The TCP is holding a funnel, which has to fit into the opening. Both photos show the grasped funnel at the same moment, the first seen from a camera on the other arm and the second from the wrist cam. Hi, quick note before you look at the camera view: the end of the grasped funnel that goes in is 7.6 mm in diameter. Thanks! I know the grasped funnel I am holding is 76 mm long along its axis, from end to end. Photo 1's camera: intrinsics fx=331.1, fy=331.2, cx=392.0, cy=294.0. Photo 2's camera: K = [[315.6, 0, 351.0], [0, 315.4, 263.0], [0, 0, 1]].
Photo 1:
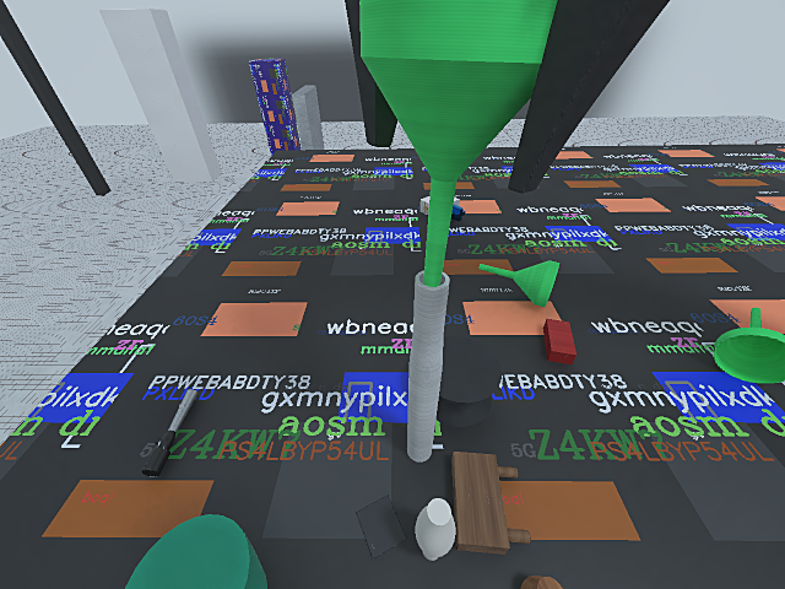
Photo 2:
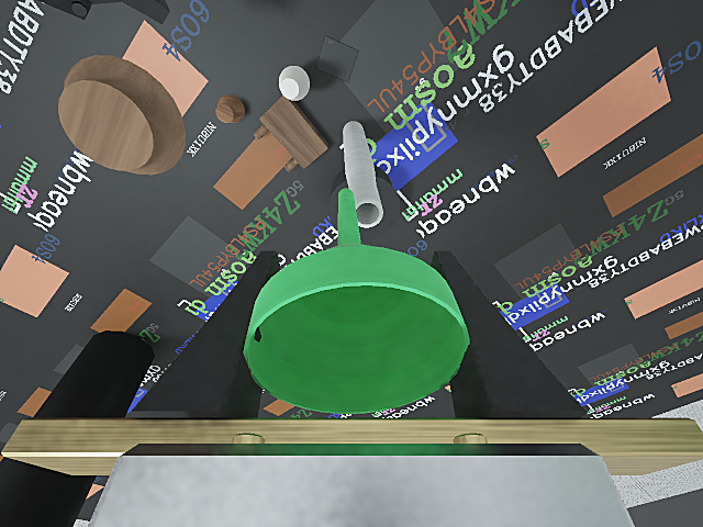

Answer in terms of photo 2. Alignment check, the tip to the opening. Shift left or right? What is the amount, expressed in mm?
right, 8.0 mm
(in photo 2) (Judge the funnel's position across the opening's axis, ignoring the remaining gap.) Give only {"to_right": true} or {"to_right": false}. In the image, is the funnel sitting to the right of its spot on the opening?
{"to_right": false}
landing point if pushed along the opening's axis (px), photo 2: (345, 185)
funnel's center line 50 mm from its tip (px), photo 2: (351, 281)
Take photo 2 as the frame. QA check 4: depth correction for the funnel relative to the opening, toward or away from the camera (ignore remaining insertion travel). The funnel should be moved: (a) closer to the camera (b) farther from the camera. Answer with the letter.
b
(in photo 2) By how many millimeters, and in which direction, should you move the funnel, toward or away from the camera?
14.9 mm away from the camera
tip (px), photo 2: (345, 195)
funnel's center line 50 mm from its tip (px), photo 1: (449, 129)
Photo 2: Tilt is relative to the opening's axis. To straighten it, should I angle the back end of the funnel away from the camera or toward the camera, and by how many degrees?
Toward the camera, 4 degrees
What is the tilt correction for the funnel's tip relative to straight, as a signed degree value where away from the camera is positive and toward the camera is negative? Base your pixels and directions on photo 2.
+4°
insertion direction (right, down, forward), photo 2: [-0.04, -0.58, 0.81]
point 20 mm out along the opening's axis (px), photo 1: (435, 236)
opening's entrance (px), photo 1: (432, 278)
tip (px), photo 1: (432, 282)
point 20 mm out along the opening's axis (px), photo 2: (371, 236)
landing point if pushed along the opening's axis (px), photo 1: (430, 304)
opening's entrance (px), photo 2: (367, 214)
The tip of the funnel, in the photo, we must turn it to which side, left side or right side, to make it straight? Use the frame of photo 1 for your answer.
right
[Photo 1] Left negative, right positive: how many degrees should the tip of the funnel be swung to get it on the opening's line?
2°
